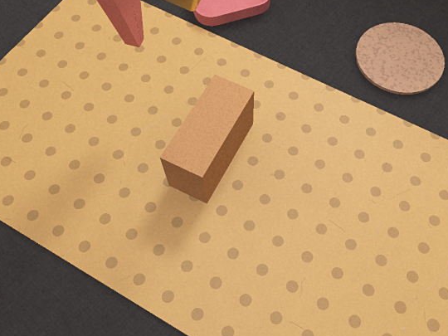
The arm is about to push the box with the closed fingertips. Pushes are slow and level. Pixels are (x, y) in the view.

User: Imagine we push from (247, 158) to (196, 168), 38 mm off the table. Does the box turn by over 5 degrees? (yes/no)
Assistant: yes
